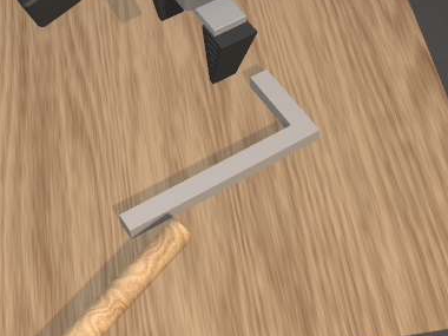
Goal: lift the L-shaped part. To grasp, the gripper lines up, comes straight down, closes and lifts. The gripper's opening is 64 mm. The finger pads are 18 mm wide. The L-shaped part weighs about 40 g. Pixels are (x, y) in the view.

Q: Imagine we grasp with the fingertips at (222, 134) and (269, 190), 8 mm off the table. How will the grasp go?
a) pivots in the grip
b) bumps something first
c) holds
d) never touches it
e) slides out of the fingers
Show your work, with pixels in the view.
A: Way in: clear.
The fingers overlap it by 4 mm from their tips.
Width at the pads: 16 mm
Once gripped, the pads press on it head-on.
Weight: about 40 g
Center of mass: (237, 155), 10 mm horizontally from the middle of where it's gripped
The pads can hold that.
Answer: c
